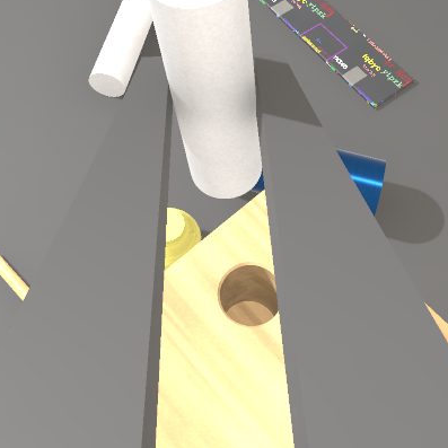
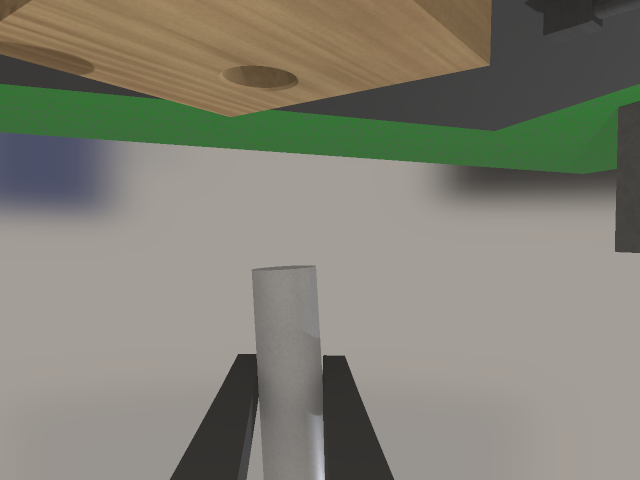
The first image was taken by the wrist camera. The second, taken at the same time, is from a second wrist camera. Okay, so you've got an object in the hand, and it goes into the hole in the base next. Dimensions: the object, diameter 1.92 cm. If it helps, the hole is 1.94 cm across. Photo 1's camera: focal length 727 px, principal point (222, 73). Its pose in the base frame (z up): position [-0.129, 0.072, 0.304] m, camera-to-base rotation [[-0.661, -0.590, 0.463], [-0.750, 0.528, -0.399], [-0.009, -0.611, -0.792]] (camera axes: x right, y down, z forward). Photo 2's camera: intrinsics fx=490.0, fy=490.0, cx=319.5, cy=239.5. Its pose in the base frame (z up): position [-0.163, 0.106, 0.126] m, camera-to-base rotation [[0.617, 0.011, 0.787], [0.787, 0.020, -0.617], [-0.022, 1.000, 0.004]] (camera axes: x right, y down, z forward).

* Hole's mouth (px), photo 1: (251, 293)
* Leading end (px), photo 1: (226, 166)
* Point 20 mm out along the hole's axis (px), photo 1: (252, 268)
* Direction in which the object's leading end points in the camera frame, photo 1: [0.09, 0.60, 0.79]
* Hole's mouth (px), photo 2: (259, 79)
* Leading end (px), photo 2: (283, 267)
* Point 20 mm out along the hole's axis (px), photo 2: (257, 154)
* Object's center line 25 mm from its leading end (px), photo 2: (288, 351)
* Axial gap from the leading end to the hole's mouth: 51 mm
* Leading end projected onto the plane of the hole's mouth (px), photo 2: (287, 97)
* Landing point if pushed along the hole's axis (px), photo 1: (226, 246)
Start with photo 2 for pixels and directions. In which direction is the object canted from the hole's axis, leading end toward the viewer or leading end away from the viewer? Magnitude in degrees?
0.5° away
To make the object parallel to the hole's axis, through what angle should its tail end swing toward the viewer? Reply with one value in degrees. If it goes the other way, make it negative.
-0.5
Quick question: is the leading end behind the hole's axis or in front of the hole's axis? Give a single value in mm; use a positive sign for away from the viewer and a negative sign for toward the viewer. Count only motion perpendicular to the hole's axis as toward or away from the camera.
15
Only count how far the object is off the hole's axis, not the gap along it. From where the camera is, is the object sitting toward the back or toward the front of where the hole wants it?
back
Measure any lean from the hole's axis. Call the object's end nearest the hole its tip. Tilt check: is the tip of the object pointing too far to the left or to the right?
left
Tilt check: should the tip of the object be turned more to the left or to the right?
right
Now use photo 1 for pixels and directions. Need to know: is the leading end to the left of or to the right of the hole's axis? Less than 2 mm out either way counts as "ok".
Left
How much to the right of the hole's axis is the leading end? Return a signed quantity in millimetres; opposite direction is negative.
-8
